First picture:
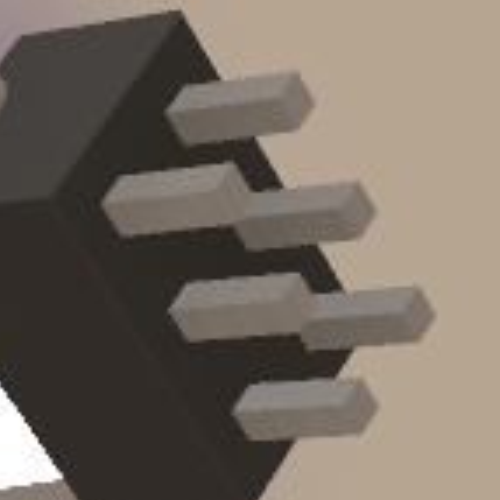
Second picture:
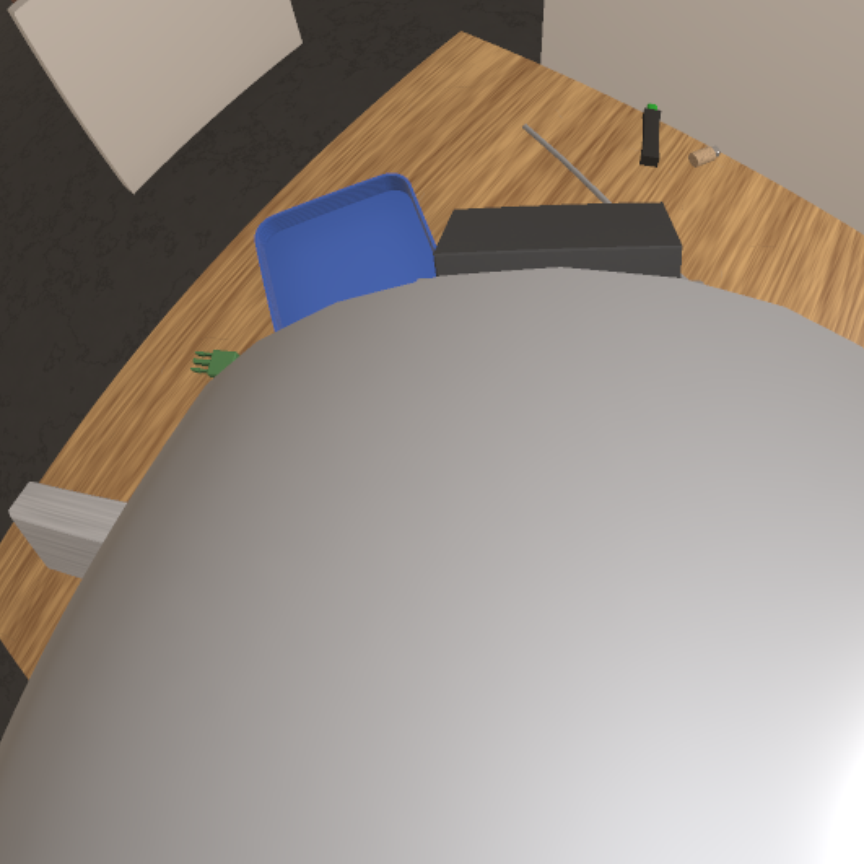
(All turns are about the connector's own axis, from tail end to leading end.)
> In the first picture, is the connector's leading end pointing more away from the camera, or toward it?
toward

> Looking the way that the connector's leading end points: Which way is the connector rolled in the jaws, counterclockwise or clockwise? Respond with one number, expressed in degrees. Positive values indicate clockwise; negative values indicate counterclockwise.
-3

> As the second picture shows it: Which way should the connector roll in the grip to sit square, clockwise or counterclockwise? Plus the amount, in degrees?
clockwise, 3°

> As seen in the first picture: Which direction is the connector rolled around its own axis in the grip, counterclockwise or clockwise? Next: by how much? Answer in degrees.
clockwise, 3°

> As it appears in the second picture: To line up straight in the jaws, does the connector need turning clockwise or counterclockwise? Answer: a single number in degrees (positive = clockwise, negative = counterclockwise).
3
